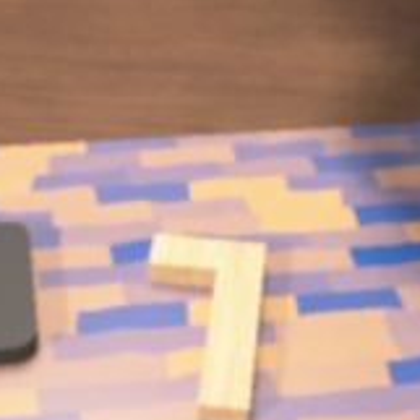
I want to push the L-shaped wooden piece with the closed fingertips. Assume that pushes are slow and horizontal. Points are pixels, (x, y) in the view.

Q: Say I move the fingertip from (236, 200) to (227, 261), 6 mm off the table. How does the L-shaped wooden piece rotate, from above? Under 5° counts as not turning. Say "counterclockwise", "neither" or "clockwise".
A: neither
